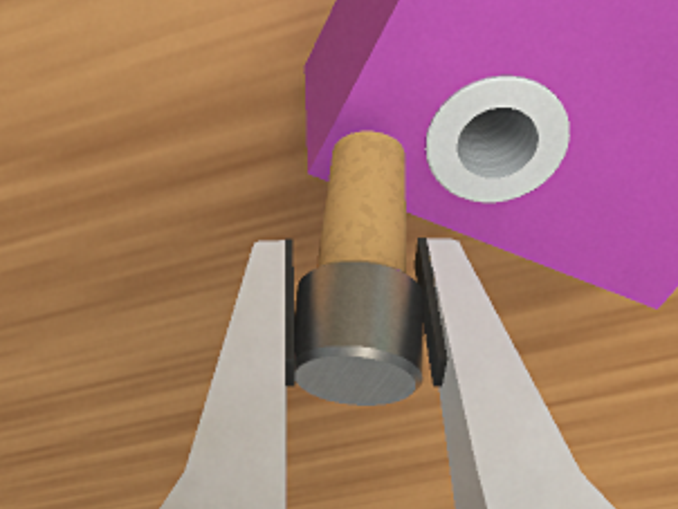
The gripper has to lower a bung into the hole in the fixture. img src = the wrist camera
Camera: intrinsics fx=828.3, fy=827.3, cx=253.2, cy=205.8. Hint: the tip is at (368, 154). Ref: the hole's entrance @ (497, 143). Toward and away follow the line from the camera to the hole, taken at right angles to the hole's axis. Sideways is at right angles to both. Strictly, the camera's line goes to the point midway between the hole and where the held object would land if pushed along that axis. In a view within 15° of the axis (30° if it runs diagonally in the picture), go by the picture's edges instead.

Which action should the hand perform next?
Tilt the bung's rear end 13.2° right and 20.2° towards the camera, pivoting on its tip. Shift the bung 21.7 mm right and 10.5 mm away from the camera. Then slide it straight in.
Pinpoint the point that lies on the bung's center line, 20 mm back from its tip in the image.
(362, 253)
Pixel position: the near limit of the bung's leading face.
(356, 132)
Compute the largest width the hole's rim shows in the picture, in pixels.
83
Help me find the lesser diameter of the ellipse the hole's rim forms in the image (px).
68
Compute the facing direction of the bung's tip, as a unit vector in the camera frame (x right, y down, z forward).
[0.13, -0.82, 0.57]
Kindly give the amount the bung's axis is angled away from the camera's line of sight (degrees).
51.2
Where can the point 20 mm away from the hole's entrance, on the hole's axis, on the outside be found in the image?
(523, 201)
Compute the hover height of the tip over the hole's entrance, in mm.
8.6
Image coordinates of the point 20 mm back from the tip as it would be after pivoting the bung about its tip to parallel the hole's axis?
(378, 217)
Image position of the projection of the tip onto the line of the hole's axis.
(508, 166)
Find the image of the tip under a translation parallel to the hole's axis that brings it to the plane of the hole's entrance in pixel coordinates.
(364, 132)
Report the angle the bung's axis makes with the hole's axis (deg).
24.0
